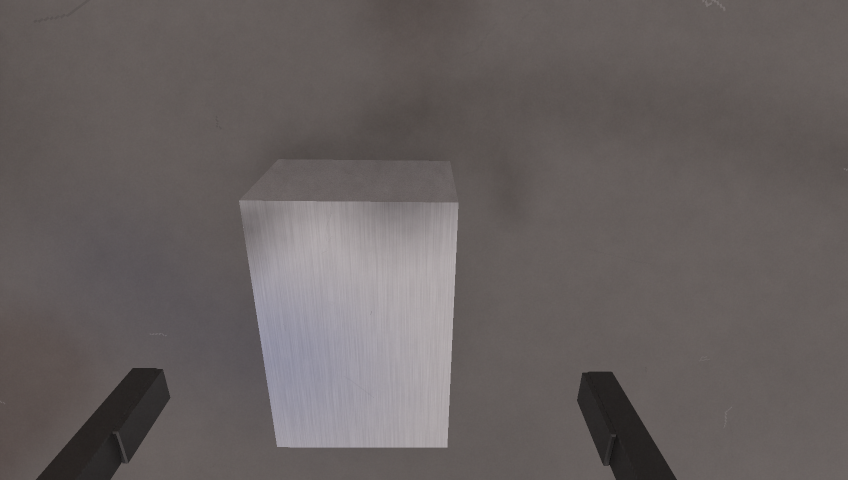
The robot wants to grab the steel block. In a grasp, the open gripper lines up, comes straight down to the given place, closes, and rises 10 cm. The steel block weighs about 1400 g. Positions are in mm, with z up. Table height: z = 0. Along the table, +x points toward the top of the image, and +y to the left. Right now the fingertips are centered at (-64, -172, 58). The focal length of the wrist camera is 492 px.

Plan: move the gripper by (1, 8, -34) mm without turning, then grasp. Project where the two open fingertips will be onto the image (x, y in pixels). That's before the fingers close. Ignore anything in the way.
(190, 307) and (521, 310)

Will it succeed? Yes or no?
Yes
